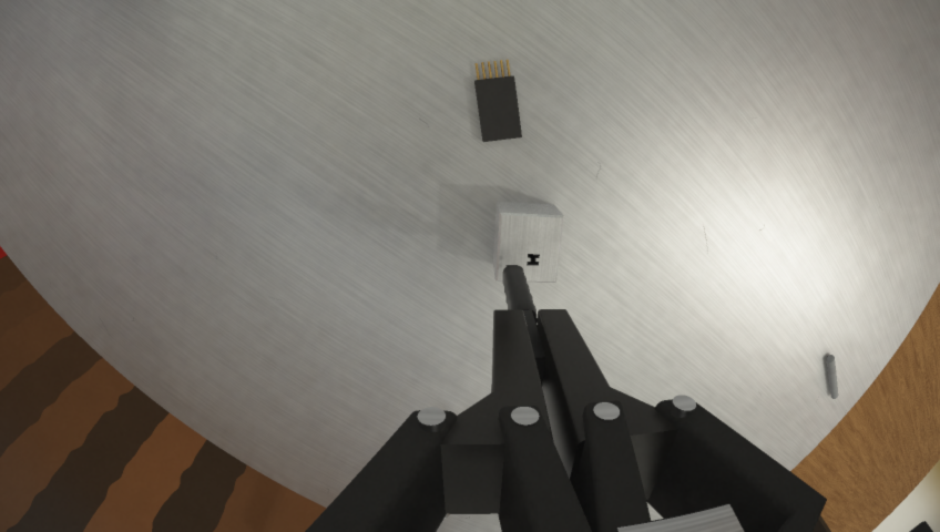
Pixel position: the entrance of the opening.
[533, 259]
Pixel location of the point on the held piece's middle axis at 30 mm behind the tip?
[519, 302]
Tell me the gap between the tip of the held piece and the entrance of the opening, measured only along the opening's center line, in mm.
4.4 mm
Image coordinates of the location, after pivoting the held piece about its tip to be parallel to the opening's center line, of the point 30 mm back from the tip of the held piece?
[520, 304]
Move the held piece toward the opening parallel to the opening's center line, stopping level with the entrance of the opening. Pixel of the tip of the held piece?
[510, 265]
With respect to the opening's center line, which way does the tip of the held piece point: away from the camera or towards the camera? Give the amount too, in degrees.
Away, 1.3 degrees
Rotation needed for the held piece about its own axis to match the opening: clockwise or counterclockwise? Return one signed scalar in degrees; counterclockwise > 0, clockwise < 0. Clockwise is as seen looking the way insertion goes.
-2.0
